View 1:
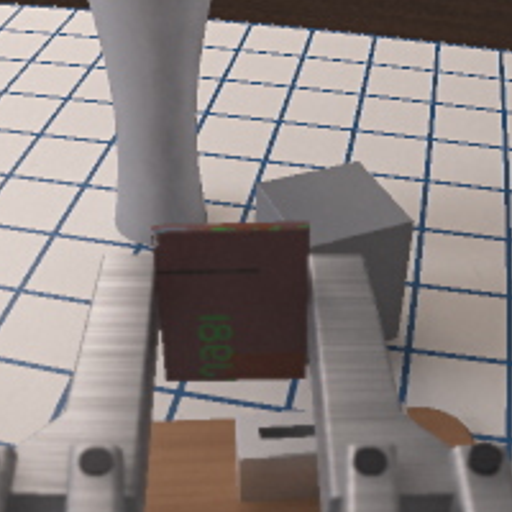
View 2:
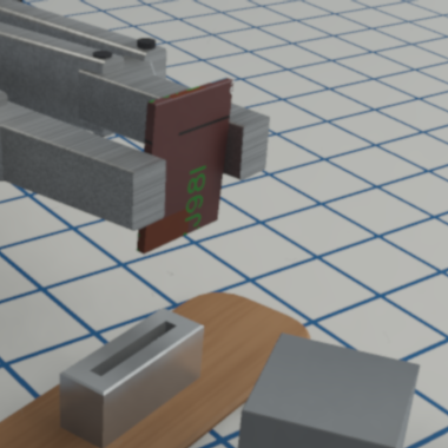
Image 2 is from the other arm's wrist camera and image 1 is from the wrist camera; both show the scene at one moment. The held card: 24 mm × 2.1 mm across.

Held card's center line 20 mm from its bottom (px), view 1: (232, 287)
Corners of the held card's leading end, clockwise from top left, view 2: (136, 251), (210, 217), (217, 221), (143, 255)
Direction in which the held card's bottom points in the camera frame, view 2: [-0.11, 0.85, 0.52]
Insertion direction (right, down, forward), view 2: [-0.08, 0.85, 0.53]

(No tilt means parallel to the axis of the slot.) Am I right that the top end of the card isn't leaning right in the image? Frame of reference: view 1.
Yes
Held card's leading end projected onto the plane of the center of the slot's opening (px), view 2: (173, 310)
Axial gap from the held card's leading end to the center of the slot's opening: 18.5 mm
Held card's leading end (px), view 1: (235, 377)
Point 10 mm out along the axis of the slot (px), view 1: (328, 393)
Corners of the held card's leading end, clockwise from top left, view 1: (166, 374), (305, 371), (305, 379), (166, 382)
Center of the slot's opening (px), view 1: (324, 429)

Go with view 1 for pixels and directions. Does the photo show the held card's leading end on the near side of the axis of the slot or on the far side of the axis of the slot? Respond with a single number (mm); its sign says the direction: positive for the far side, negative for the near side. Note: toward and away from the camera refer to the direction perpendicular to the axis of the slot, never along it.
-5.1

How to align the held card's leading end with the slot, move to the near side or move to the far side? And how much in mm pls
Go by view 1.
5.1 mm to the far side

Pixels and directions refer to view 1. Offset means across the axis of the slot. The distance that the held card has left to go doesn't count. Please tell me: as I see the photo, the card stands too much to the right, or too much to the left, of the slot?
Too much to the left
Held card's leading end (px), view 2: (178, 235)
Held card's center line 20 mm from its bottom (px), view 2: (186, 147)
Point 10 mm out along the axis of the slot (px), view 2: (136, 306)

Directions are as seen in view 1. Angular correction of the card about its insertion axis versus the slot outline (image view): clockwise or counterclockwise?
counterclockwise
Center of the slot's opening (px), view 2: (134, 347)
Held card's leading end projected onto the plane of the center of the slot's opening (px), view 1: (235, 446)

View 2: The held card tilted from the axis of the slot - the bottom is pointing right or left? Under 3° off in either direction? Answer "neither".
neither

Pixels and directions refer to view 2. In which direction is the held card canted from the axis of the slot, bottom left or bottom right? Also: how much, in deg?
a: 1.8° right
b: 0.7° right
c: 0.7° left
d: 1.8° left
d
